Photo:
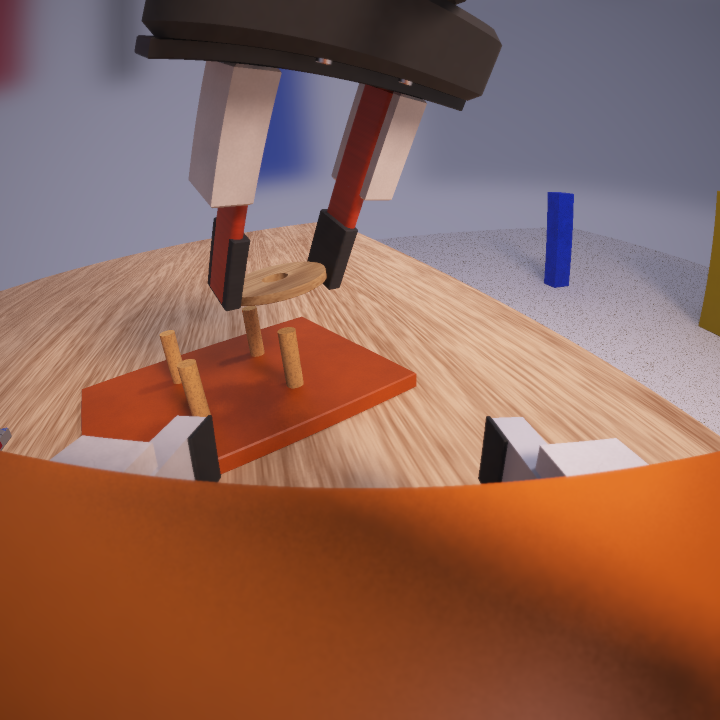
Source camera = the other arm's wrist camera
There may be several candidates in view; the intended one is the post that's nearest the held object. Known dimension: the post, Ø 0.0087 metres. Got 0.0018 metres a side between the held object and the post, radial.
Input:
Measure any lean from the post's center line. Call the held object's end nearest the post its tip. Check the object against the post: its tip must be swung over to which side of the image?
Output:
Left
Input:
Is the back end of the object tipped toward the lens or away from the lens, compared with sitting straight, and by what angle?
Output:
Toward the lens, 2°
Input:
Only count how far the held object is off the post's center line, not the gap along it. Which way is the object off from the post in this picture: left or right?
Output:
left
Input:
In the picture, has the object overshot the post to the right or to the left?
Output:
It has overshot to the left.
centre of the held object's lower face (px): (276, 285)
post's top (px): (286, 330)
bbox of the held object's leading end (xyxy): [227, 269, 326, 306]
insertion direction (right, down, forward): [0.07, 0.90, 0.42]
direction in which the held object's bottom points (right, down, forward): [0.14, 0.87, 0.47]
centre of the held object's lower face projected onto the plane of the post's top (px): (283, 330)
